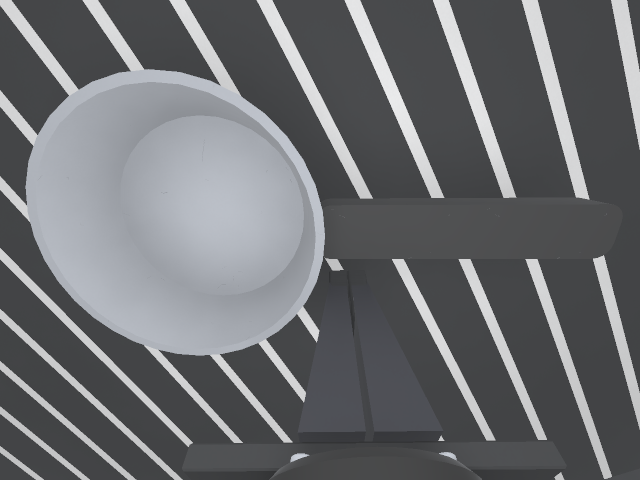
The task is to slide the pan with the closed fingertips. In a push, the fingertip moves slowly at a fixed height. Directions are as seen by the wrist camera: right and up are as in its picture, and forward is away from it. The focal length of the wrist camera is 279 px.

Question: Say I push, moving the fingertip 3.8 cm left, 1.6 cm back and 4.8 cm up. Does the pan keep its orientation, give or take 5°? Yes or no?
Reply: No
